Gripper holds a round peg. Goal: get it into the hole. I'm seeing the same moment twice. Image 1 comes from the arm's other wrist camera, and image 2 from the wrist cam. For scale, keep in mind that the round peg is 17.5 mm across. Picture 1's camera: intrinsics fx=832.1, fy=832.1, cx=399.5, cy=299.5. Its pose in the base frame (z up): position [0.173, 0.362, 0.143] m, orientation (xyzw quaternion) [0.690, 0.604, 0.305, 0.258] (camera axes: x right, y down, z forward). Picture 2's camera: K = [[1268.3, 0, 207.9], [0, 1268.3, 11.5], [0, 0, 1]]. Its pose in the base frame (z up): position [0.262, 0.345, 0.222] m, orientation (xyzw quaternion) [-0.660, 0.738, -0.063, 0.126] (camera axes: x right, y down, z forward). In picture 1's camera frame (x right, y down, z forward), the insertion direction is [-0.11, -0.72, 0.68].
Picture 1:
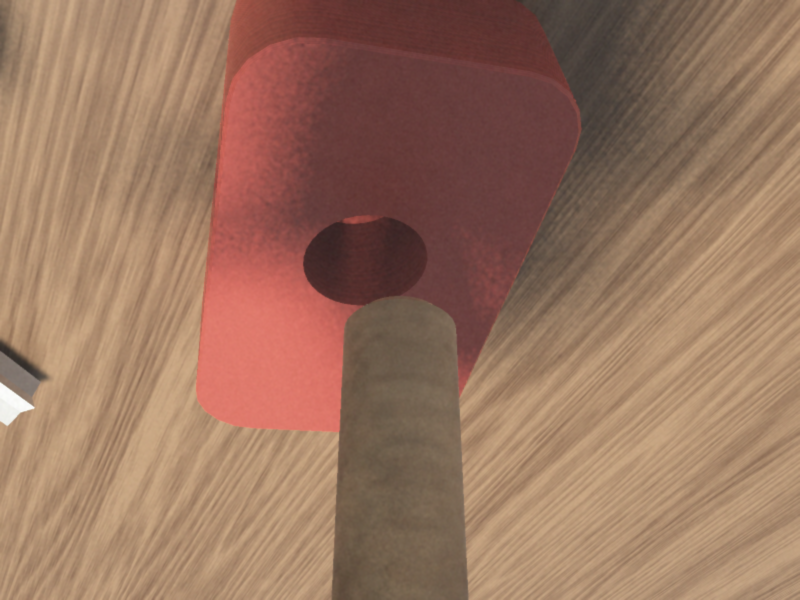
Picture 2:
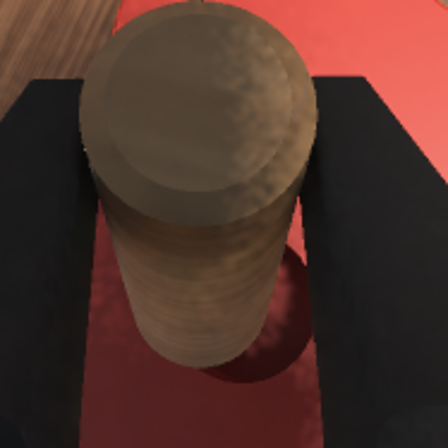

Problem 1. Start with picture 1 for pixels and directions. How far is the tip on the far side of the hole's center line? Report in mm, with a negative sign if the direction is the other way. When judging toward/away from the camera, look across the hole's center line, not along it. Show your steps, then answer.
Tip at [400, 321], hole at [365, 262]
Gap along the axis ≈ 13.5 mm
Pushed straight in, it lands at [391, 261]
Its miss has a component of 2.3 px farther from the camera
Scale that way ≈ 4.25 px/mm
Offset = 2.3 / 4.25 = 0.5 mm
=> 0.5
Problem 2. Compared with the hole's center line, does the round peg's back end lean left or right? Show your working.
Tip at [400, 321]
30 mm back along its center line: [400, 502]
If it were straight, that would be at [424, 487]
The difference has a component of 26.1 px left
At about 7.4 px/mm, that's 26.1 / 7.4 = 3.5 mm
Its back end leans asin(3.5 / 30) = 7° that way, so its tip points right
=> left
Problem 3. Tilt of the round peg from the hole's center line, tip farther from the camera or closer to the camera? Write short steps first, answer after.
If it were straight, the round peg would be seen about 48° from end-on
It's seen about 56° from end-on
Its back end leans 56 - 48 = 8° farther from the camera, so its tip points closer to the camera
=> closer
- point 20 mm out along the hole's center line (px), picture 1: [376, 353]
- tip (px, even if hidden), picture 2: [200, 299]
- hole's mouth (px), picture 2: [241, 304]
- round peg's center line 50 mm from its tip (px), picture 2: [199, 200]
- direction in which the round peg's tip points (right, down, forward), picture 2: [0.00, 0.39, 0.92]
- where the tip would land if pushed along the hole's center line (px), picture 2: [210, 303]
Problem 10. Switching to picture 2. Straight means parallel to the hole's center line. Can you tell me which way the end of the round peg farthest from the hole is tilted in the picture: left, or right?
Right
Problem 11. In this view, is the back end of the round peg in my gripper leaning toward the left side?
No
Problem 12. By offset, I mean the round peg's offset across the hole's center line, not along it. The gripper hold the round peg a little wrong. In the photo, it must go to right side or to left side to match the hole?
Right side
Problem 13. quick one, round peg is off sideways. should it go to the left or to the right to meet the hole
to the right
